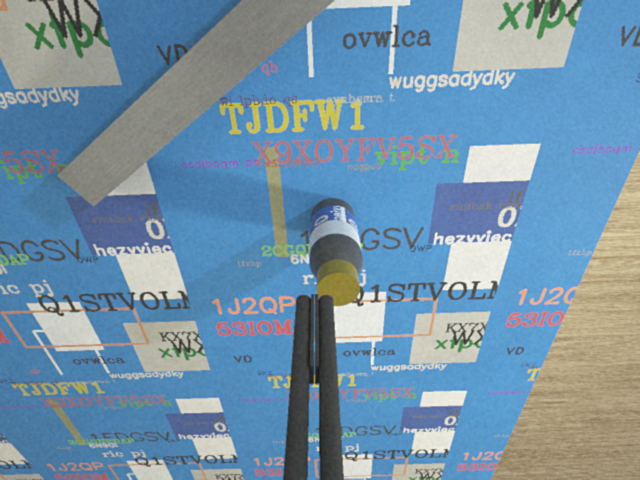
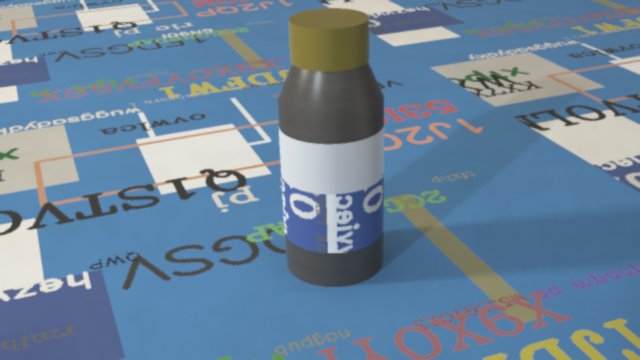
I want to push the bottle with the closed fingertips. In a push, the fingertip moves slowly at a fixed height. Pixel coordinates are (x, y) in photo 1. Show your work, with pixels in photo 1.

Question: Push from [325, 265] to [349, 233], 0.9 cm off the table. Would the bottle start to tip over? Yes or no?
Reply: Center of mass: [334, 245]
The push is 0.9 cm up, and the edge of the base is 1.9 cm past the center of mass.
Tipping takes table friction over about 2.1, and most tables have less.
Answer: No
